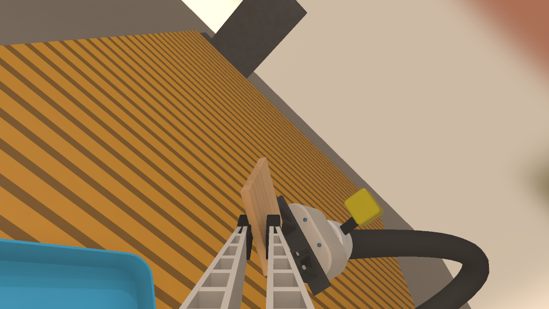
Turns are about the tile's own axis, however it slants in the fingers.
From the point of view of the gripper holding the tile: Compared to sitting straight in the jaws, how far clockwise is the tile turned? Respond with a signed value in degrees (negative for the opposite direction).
-13.5
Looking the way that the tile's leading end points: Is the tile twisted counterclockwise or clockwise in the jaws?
counterclockwise
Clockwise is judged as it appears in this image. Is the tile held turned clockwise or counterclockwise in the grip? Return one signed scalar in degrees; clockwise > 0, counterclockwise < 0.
-13.5
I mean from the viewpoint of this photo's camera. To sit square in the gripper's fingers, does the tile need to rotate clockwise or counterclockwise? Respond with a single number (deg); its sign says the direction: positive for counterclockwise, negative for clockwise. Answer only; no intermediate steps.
-13.5
